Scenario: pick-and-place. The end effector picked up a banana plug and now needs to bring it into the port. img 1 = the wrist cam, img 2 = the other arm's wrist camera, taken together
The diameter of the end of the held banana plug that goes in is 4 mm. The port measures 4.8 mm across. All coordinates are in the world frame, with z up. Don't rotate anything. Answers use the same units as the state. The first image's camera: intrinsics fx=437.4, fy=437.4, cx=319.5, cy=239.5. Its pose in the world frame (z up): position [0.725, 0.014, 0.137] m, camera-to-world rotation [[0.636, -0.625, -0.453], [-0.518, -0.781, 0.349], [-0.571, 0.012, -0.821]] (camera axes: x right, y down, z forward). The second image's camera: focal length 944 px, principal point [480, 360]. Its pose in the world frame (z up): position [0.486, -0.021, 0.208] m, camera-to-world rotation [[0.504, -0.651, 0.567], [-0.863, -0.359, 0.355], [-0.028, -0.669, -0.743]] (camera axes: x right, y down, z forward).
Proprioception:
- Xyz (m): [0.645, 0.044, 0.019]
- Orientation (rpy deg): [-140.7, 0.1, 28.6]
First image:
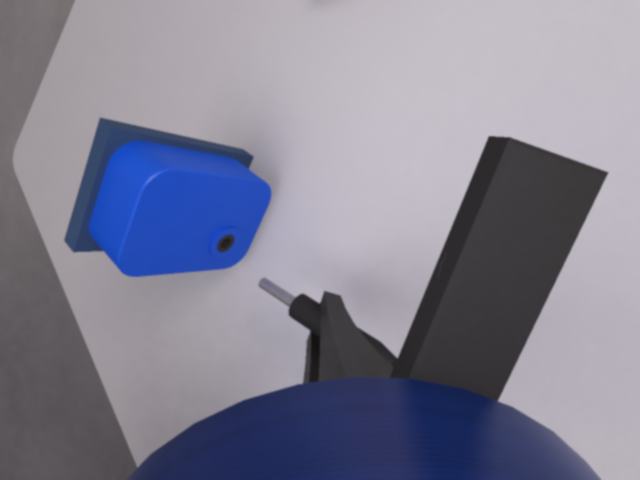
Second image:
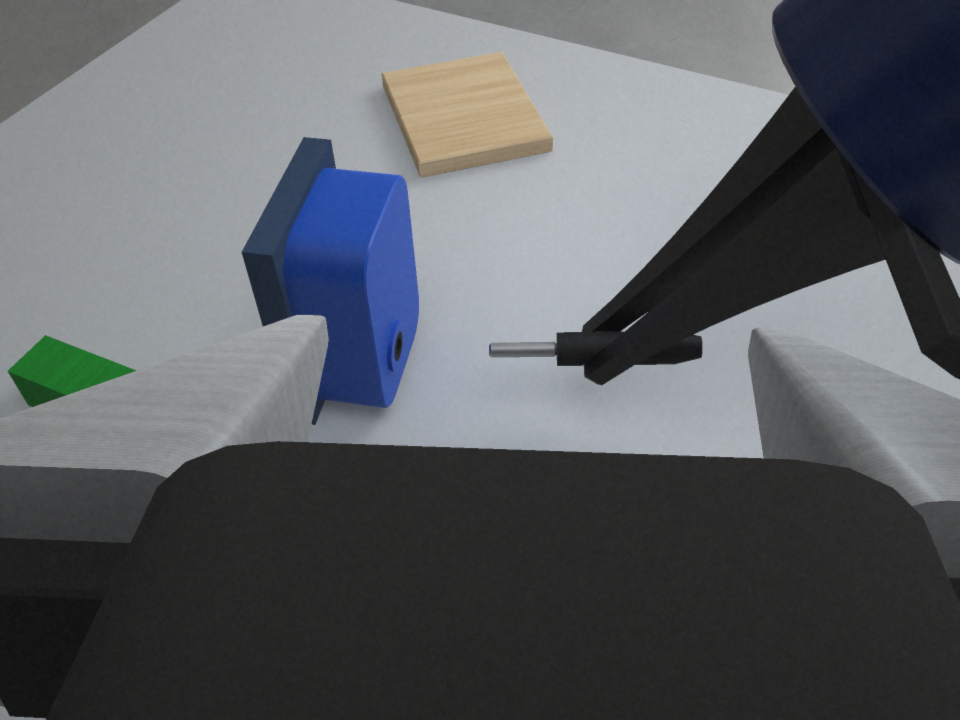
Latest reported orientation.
[-140.7, 0.1, 28.6]
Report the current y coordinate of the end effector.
0.044
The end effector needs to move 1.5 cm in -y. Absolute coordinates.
[0.645, 0.029, 0.019]
